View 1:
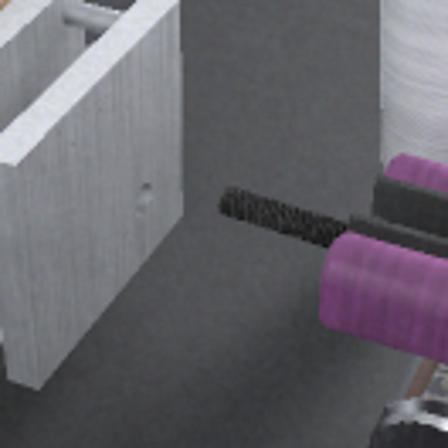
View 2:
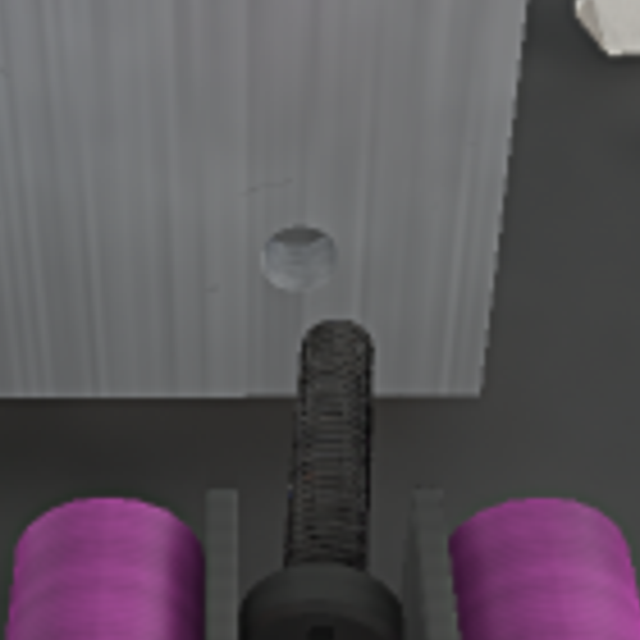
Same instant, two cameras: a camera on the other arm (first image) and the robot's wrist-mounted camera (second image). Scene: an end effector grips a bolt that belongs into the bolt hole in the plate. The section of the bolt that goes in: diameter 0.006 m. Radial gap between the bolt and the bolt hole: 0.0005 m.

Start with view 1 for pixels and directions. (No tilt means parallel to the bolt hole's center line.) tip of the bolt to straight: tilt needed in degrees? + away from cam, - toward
-4.7°

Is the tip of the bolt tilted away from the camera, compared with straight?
Yes

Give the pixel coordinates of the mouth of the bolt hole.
(143, 199)

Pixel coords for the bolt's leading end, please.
(224, 199)

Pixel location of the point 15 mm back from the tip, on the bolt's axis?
(291, 221)

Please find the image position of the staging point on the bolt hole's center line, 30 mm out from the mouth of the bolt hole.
(278, 239)

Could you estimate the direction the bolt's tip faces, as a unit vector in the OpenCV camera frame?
[-0.84, -0.33, 0.42]

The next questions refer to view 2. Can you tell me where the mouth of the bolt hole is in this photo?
(299, 259)

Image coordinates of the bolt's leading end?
(337, 346)

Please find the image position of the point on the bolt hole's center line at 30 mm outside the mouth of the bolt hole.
(310, 491)

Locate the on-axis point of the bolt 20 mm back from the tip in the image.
(328, 512)

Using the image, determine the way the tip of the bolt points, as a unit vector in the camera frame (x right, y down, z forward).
[0.08, -0.68, 0.73]

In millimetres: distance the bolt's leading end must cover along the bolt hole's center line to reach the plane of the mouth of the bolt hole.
17.1 mm

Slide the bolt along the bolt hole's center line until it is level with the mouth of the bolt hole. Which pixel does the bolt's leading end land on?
(329, 223)

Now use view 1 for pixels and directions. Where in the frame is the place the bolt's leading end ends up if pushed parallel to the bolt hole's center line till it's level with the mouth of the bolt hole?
(148, 177)
